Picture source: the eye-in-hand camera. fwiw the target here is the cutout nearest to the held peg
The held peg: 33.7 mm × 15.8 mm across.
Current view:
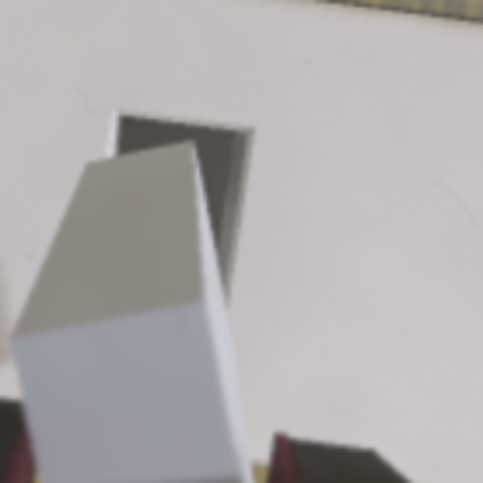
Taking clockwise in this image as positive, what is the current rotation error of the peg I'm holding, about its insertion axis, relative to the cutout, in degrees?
-19°

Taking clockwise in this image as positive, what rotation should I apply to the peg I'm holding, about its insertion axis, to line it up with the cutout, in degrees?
+19°

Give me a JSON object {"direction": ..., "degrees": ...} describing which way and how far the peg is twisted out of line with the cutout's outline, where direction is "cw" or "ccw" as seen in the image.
{"direction": "ccw", "degrees": 19}
